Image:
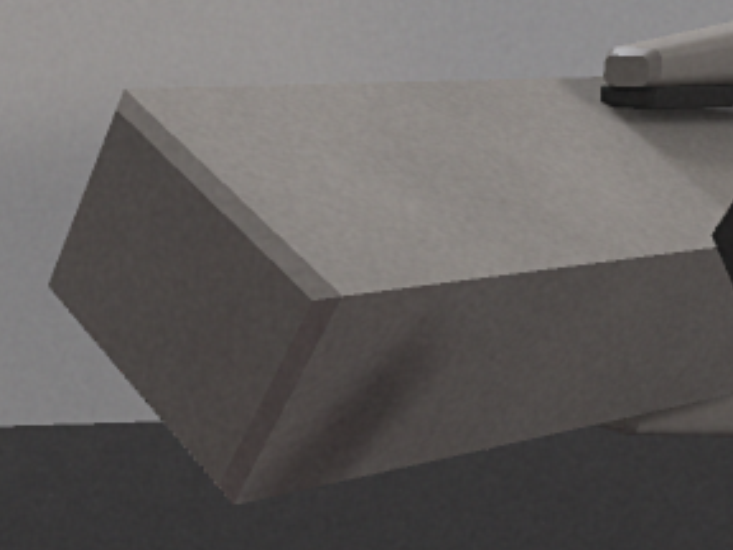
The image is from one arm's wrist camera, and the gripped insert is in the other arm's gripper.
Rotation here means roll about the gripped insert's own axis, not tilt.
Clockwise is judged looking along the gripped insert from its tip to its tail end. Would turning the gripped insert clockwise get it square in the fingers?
No
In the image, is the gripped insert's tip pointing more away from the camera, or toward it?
Toward
